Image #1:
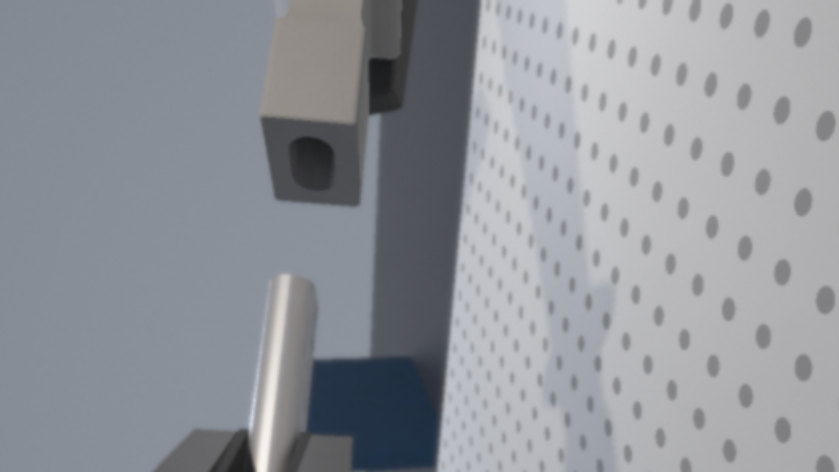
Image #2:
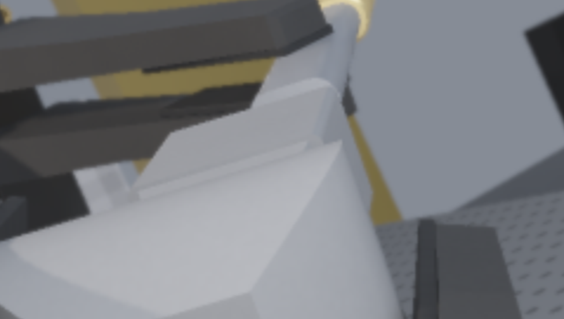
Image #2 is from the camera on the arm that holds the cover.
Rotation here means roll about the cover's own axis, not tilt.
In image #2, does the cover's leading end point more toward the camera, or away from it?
away
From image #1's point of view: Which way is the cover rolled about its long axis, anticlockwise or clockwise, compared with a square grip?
clockwise
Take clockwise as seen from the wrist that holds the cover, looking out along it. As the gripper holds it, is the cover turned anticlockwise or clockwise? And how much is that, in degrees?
21 degrees anticlockwise
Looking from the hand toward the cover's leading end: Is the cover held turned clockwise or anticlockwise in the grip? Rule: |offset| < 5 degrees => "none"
anticlockwise
